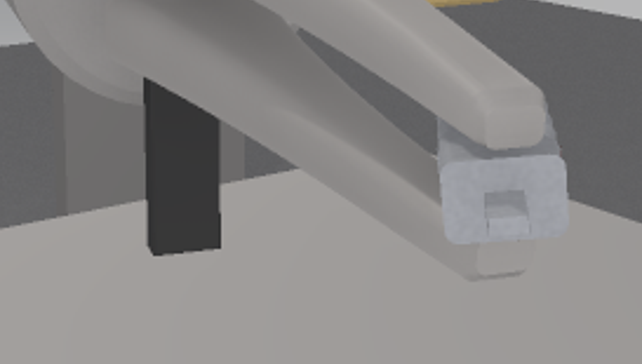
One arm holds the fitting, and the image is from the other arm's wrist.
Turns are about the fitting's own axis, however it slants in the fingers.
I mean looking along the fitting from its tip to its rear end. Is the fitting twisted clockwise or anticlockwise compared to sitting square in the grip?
anticlockwise

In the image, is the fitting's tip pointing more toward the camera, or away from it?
toward
